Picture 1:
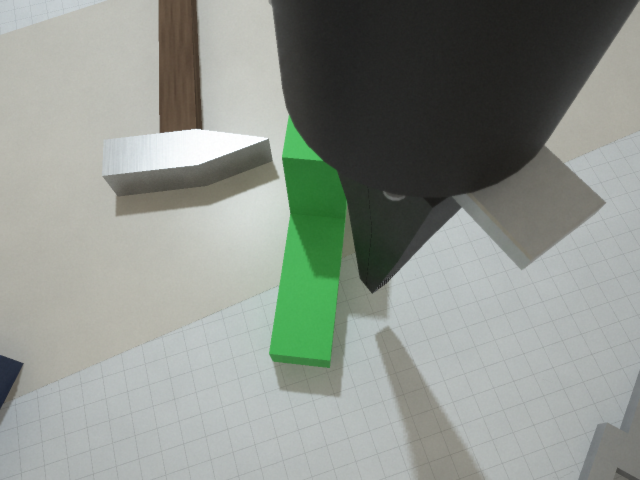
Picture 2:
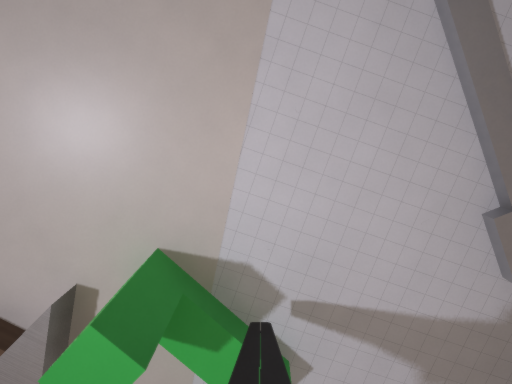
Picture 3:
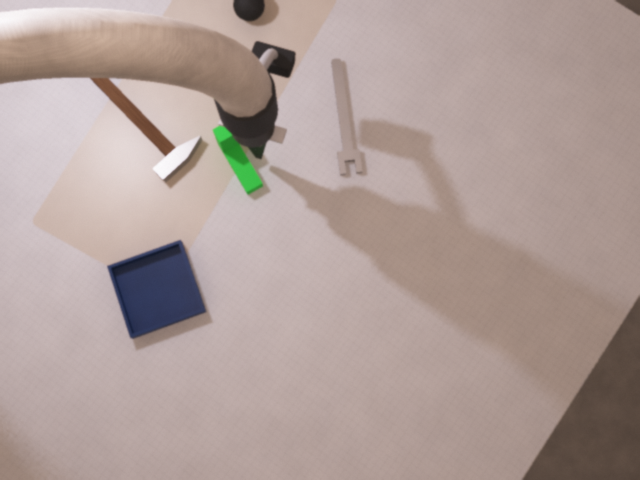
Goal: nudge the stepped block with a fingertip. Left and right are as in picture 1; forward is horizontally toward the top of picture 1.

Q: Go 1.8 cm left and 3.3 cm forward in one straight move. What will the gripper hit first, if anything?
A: The stepped block
